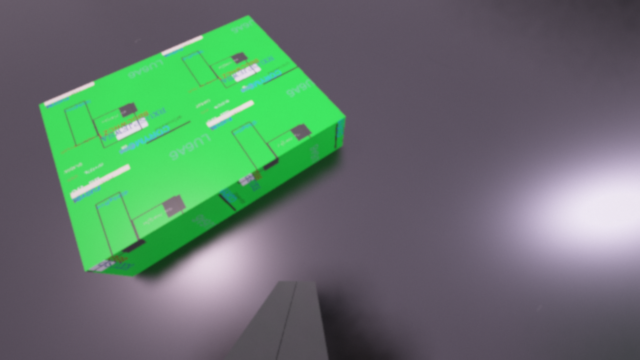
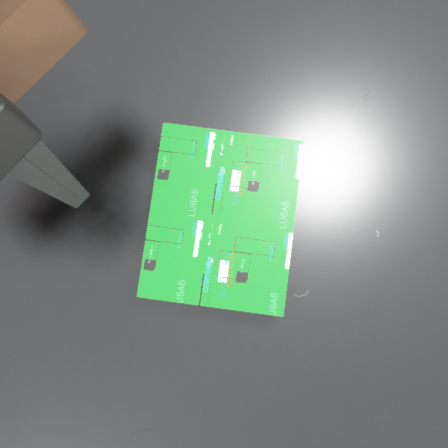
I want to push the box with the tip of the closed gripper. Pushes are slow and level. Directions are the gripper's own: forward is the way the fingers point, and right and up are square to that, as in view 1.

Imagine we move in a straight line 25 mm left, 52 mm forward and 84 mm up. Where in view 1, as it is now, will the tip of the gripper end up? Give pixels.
(260, 80)

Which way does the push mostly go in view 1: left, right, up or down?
up

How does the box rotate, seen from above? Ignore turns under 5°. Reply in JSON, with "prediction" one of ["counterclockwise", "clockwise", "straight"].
{"prediction": "counterclockwise"}

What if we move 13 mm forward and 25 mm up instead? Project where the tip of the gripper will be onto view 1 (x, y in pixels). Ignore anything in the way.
(300, 209)

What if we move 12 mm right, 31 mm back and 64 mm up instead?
(336, 63)

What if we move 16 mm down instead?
(297, 330)

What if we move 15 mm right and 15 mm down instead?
(339, 329)

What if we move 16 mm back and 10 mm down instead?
(291, 348)
